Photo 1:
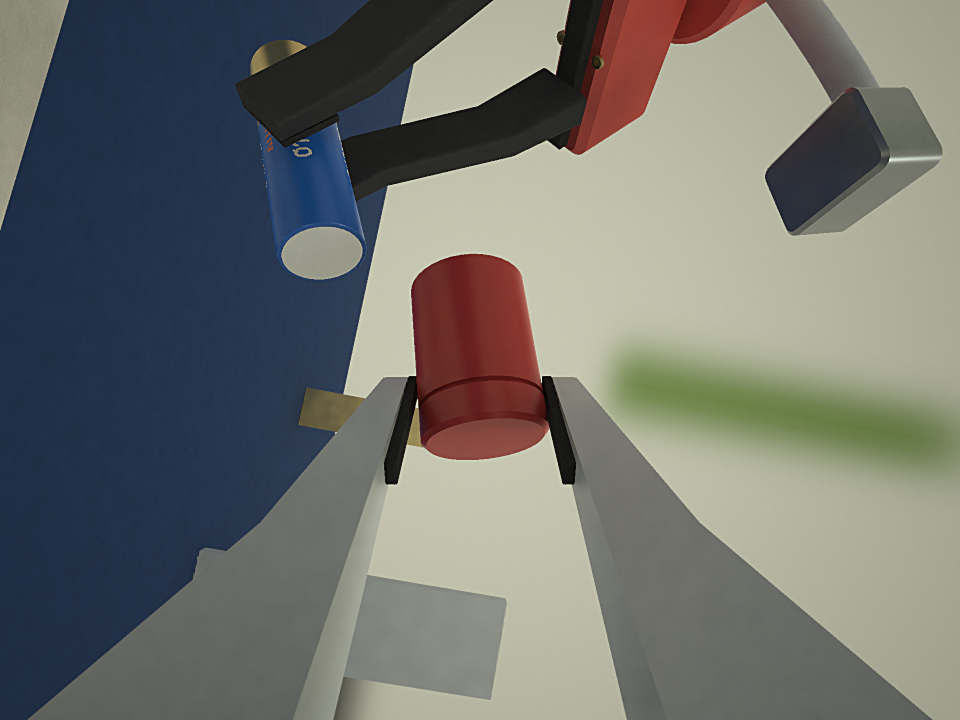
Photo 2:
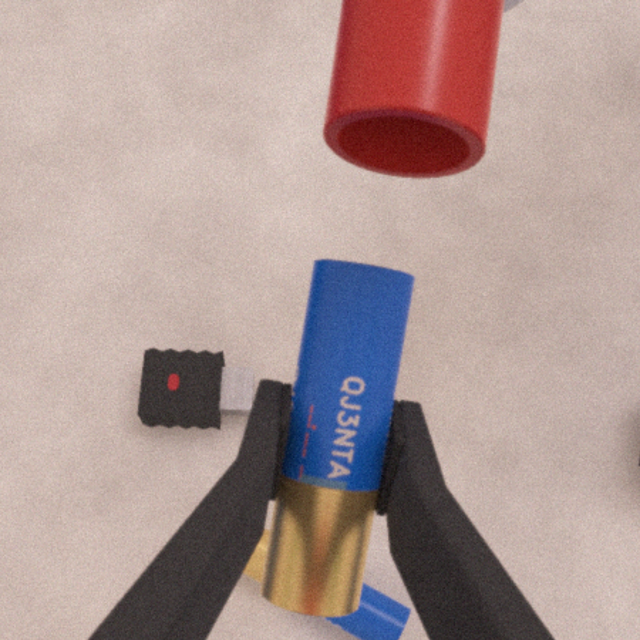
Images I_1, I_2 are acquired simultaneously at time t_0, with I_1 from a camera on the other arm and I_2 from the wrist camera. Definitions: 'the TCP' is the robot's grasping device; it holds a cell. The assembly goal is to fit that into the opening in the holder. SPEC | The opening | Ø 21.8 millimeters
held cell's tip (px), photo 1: (323, 254)
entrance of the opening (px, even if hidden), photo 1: (467, 288)
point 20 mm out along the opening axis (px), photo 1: (459, 224)
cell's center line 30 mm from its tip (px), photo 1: (306, 167)
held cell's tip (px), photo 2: (364, 267)
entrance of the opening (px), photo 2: (402, 147)
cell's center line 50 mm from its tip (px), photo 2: (324, 505)
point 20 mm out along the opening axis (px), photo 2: (386, 265)
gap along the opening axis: 11.9 mm
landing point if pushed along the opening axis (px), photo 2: (372, 211)
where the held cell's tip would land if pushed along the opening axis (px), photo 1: (321, 295)
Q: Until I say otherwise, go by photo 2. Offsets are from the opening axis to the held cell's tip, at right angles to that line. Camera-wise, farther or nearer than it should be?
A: Farther
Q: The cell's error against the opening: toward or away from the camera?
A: Away
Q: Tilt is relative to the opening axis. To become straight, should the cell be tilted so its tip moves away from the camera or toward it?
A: It should be tilted so its tip moves away from the camera.
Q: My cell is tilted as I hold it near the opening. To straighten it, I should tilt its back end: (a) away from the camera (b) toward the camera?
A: b
